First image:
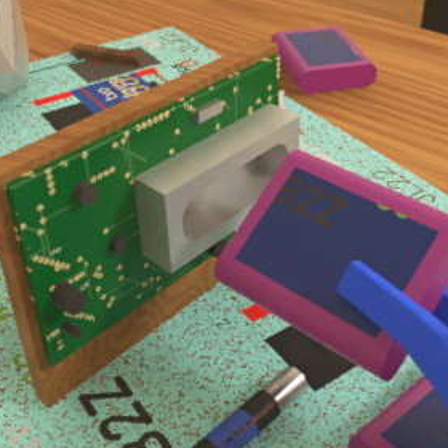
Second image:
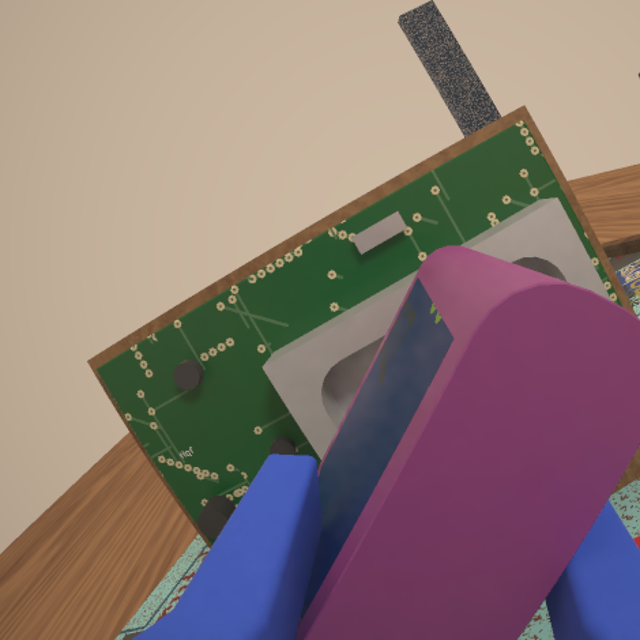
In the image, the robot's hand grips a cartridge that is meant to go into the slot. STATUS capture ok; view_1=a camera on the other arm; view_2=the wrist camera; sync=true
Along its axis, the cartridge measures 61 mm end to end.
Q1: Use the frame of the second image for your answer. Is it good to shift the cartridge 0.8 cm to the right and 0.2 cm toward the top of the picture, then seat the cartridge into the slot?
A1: No. Turn the cartridge 33° clockwise, as seen from its tail end. Then make that move, and slide it straight in.

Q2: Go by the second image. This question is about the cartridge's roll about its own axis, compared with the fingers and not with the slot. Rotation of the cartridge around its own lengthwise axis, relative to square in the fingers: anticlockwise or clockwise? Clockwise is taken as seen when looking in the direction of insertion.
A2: Clockwise
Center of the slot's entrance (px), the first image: (239, 190)
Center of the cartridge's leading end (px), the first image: (261, 215)
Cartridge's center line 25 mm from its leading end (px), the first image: (324, 248)
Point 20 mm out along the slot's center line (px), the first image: (284, 213)
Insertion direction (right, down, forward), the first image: [-0.76, -0.38, 0.52]
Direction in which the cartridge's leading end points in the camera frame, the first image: [-0.77, -0.37, 0.53]
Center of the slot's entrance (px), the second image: (450, 353)
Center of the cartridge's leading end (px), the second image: (410, 387)
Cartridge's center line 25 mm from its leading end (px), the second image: (418, 438)
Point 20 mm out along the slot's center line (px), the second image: (463, 379)
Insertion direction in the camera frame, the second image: [-0.07, -0.05, 1.00]
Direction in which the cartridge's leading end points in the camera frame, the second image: [-0.06, -0.04, 1.00]
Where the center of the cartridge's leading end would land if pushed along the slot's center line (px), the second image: (406, 363)
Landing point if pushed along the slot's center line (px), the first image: (222, 195)

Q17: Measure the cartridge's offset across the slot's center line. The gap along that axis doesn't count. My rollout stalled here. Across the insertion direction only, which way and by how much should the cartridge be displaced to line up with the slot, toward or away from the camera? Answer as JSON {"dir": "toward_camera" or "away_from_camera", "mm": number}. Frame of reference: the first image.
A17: {"dir": "away_from_camera", "mm": 8}

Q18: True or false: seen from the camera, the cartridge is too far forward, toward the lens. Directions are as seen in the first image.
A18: True
